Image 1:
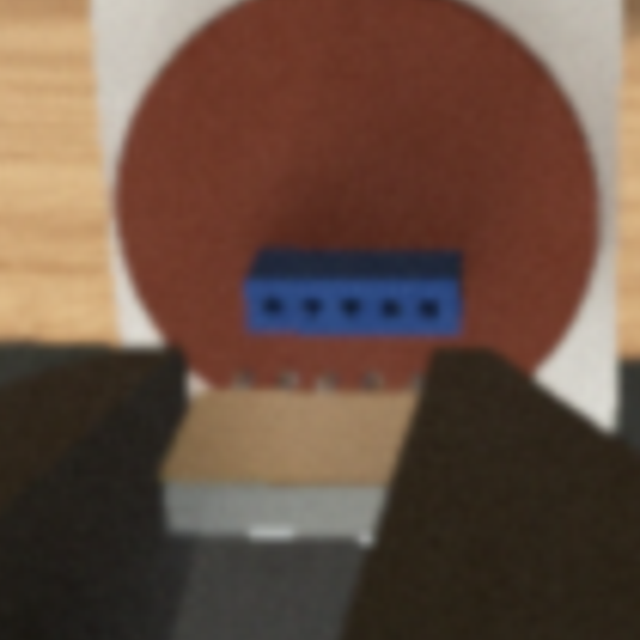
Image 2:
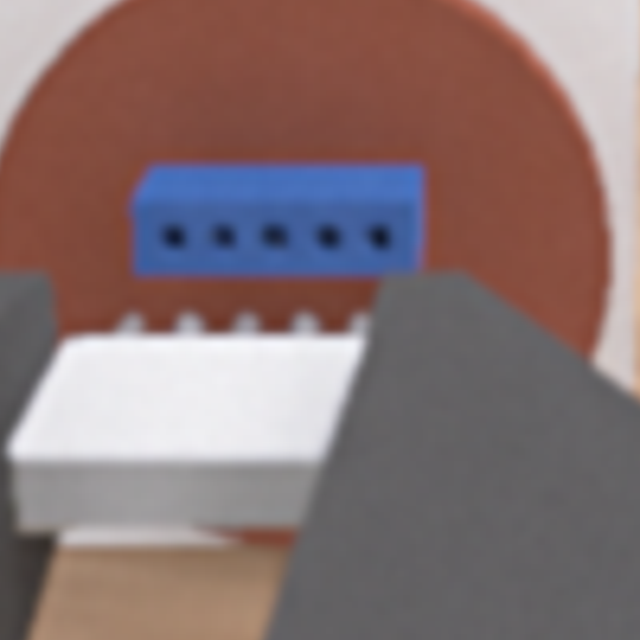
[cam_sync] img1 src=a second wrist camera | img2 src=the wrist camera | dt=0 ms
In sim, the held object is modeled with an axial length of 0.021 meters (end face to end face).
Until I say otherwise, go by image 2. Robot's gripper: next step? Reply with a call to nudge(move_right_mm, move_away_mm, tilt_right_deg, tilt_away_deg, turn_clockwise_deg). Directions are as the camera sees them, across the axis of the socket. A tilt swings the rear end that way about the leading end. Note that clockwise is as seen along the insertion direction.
nudge(-0.1, -0.1, 0, 0, 0)
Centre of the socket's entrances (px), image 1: (351, 307)
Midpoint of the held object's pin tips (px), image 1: (329, 378)
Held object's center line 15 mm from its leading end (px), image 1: (303, 469)
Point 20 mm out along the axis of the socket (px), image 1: (322, 411)
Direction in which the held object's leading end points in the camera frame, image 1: [-0.02, -0.30, 0.95]
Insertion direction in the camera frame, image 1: [-0.02, -0.30, 0.95]
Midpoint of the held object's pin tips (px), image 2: (247, 327)
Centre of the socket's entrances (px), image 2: (275, 238)
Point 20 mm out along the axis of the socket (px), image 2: (233, 362)
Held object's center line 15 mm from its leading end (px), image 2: (210, 440)
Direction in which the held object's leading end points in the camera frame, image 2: [-0.02, -0.25, 0.97]
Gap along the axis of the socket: 14.5 mm
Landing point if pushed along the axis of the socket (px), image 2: (276, 241)
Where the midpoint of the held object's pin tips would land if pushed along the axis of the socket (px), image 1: (350, 306)
